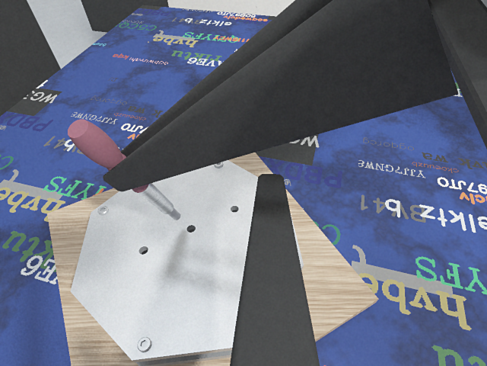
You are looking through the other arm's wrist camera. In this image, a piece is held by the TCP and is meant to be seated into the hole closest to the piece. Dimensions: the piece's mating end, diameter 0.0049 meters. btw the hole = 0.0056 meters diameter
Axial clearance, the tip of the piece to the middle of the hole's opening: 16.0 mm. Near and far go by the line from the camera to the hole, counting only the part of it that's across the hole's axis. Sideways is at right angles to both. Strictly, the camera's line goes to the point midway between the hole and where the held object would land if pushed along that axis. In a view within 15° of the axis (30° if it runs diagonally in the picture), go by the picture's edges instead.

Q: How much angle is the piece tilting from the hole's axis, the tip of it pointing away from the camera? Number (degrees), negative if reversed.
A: 10
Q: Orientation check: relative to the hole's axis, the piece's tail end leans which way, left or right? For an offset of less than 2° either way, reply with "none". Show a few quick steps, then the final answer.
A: Tip at (177, 216)
50 mm back along its center line: (134, 179)
If it were straight, that would be at (157, 155)
The difference has a component of 27.9 px left
At about 2.21 px/mm, that's 27.9 / 2.21 = 12.6 mm
Its tail end leans asin(12.6 / 50) = 15° that way, so its tip points right
Final answer: Left
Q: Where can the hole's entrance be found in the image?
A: (191, 228)
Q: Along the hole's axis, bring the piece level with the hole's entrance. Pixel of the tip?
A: (181, 231)
